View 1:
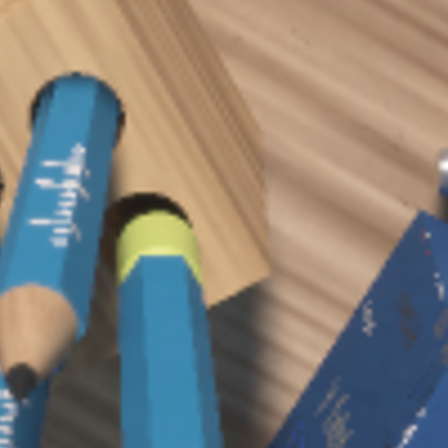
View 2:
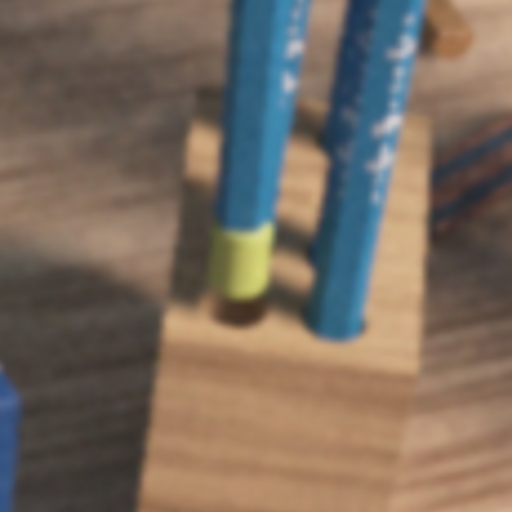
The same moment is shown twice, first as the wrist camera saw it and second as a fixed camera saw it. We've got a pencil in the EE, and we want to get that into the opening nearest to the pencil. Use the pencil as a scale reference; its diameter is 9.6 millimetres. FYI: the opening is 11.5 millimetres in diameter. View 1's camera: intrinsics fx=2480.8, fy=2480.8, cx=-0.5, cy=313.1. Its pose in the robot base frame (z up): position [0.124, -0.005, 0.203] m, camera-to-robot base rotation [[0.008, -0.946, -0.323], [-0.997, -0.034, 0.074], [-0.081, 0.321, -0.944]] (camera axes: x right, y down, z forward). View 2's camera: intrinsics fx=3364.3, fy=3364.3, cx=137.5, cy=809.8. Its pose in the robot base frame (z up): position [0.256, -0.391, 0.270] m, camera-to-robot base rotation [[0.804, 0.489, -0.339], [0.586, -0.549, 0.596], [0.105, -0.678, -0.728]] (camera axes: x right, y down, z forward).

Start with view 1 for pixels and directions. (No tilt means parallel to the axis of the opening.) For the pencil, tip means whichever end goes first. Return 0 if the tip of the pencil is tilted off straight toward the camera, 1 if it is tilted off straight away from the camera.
0

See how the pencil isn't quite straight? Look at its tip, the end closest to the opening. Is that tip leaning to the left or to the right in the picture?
Left

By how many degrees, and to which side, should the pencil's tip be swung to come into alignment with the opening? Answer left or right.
3 degrees, right

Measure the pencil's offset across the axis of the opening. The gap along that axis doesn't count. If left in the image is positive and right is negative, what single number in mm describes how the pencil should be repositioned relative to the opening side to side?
+1.5 mm

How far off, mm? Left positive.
-1.5 mm
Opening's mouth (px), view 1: (145, 238)
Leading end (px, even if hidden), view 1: (157, 248)
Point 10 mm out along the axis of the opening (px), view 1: (143, 263)
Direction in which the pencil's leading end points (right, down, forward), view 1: [0.03, -0.36, 0.93]
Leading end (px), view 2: (237, 283)
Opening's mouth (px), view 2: (234, 307)
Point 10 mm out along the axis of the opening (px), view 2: (242, 259)
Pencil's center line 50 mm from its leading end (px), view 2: (259, 28)
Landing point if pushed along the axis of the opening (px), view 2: (232, 313)
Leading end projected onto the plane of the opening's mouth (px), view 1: (158, 233)
